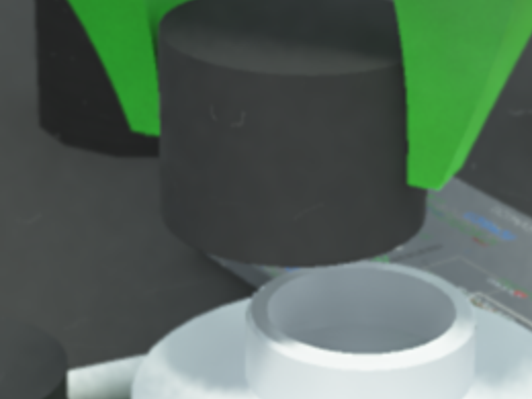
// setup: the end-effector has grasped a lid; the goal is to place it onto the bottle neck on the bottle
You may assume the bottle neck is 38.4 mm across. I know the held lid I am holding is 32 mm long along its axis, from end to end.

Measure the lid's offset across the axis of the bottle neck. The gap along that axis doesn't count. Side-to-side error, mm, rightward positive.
-11.7 mm

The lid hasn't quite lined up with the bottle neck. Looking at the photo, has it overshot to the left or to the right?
It has overshot to the left.

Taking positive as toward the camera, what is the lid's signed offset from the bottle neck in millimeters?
-4.4 mm

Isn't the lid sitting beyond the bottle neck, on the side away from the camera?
Yes

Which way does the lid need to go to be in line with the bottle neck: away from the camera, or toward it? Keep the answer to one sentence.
It needs to go toward the camera.
